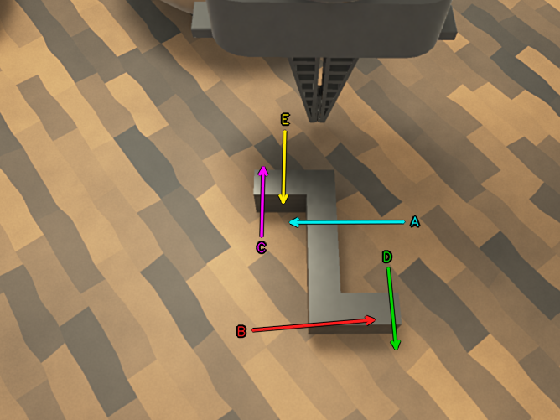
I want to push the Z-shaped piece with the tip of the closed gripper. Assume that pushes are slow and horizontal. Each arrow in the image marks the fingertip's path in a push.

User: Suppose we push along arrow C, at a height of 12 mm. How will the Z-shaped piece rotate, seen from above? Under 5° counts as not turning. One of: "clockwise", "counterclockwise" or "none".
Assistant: clockwise
